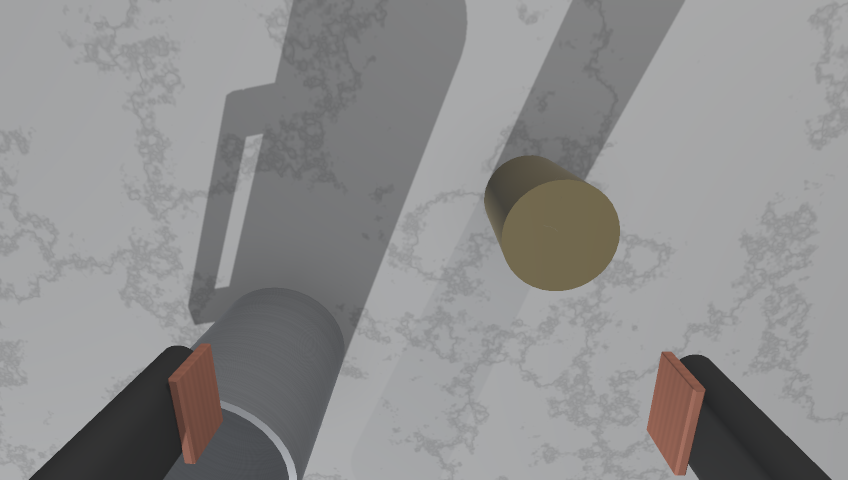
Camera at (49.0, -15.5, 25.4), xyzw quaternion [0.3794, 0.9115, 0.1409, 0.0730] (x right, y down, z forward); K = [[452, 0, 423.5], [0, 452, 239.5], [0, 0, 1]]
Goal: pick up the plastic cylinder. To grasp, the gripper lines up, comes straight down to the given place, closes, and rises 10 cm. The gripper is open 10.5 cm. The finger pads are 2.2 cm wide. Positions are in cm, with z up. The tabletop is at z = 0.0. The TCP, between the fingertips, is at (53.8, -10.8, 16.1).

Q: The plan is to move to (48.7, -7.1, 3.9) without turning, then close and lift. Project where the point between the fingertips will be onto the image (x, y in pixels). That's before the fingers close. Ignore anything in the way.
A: (562, 215)

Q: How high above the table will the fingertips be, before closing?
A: 3.9 cm

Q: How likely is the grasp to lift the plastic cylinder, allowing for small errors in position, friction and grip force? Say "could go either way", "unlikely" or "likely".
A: likely
